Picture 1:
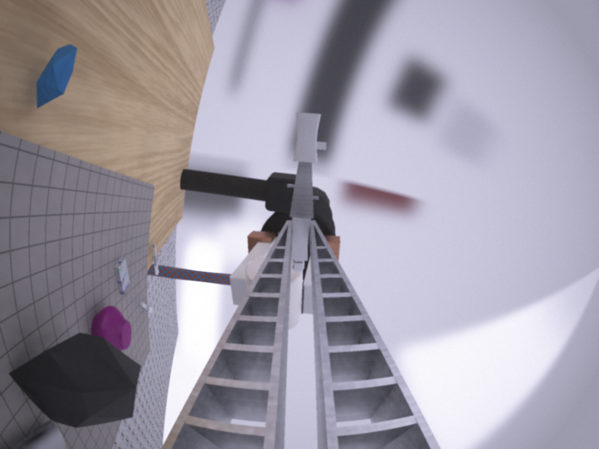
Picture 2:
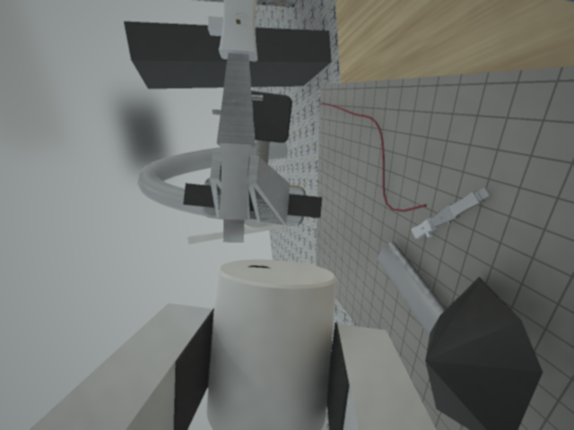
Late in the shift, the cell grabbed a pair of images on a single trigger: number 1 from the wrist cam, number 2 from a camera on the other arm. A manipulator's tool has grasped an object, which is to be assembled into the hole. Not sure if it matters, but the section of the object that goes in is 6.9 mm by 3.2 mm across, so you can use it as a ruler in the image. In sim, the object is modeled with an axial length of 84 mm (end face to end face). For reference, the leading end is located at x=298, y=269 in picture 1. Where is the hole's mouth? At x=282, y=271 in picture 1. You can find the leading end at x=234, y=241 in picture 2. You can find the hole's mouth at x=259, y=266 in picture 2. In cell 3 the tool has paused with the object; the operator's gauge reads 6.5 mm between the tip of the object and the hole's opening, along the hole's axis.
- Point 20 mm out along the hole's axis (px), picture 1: x=282, y=242
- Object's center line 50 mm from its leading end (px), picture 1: x=303, y=182
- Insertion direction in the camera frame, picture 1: [-0.02, 0.91, 0.42]
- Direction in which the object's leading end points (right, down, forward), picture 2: [-0.04, 1.00, 0.09]
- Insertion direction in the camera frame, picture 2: [-0.08, 1.00, 0.00]
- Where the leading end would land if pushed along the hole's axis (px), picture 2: x=232, y=260
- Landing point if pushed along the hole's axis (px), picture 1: x=297, y=278
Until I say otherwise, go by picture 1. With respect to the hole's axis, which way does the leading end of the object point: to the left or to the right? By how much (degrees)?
Left, 3°
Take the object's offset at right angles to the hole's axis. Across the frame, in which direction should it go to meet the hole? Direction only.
left
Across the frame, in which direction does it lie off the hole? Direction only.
right
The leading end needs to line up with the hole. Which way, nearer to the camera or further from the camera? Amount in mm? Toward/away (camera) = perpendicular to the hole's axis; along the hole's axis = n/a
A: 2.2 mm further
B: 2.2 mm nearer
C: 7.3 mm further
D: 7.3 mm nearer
C
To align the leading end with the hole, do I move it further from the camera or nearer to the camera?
Further
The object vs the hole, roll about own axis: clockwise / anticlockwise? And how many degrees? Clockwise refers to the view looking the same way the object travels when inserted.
Hard to tell from this view: probably between 22° clockwise and 14° anticlockwise. A closer look or another angle would help.
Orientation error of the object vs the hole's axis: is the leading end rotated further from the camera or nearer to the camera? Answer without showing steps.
Nearer
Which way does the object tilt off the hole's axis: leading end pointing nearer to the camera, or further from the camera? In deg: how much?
Nearer, 5°
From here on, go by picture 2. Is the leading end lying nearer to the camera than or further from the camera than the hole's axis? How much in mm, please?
Further, 7.6 mm
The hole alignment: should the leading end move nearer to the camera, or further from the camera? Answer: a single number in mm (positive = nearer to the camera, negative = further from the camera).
7.6
